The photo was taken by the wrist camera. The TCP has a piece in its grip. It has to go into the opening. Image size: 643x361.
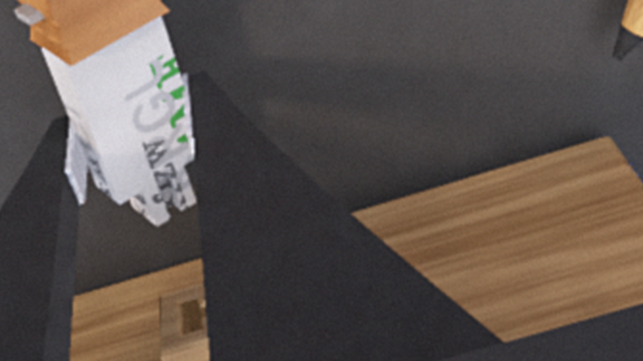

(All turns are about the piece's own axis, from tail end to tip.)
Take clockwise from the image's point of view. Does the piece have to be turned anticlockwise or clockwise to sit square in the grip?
Clockwise

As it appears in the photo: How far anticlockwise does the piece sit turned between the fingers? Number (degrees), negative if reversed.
29
